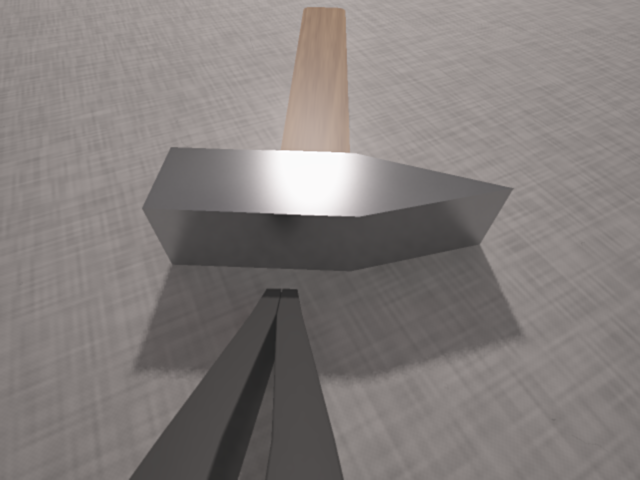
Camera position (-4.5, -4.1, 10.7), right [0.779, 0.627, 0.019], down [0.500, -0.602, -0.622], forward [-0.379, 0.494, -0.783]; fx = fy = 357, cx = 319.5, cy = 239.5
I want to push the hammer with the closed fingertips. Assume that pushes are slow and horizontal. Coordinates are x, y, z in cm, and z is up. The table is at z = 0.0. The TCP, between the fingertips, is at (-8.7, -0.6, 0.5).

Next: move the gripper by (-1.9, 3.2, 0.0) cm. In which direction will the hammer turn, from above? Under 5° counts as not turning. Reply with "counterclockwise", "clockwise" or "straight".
straight
